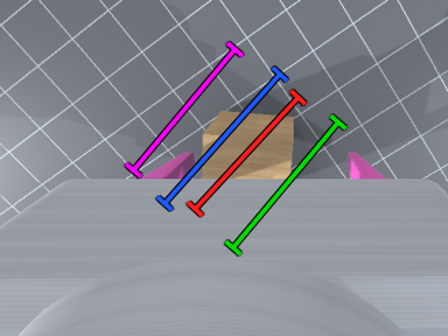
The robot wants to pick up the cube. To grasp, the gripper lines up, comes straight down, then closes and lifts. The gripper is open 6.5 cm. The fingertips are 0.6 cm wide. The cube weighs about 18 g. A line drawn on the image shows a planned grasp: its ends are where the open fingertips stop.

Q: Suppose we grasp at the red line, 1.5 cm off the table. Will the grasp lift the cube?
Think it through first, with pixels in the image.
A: Open fingertips: [195, 208] and [298, 97]
Way in: clear.
The fingers overlap it by 1.7 cm from their tips.
Width at the pads: 4.1 cm
Once gripped, the pads press on it about 10° from head-on.
Weight: about 18 g
Center of mass: [251, 161], 0.4 cm horizontally from the middle of where it's gripped
The pads can hold that.
Answer: Yes
